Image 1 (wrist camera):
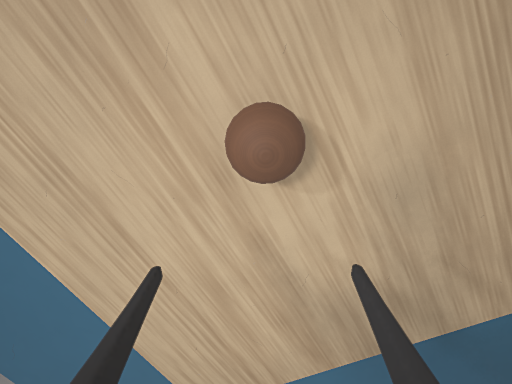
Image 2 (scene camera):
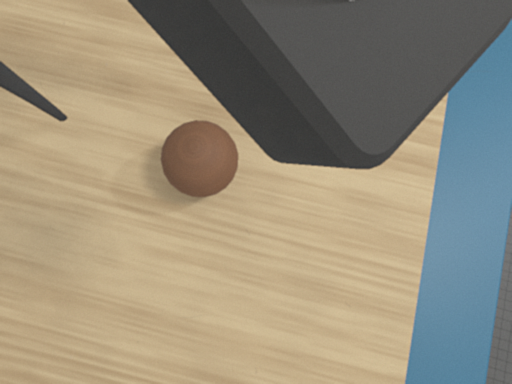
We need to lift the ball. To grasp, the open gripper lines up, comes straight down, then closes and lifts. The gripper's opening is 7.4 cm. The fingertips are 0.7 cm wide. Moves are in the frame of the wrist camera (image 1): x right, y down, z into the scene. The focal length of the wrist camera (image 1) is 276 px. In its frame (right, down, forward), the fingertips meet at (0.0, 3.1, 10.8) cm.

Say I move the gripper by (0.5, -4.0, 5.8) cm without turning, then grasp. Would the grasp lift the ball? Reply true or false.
false
